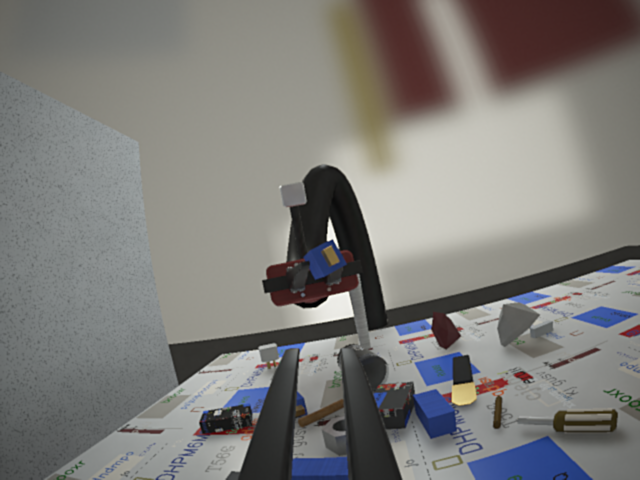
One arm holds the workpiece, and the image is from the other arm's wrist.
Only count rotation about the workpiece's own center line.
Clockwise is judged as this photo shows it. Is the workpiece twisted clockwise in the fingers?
no
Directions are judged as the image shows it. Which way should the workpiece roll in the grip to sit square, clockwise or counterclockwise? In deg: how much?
17° clockwise
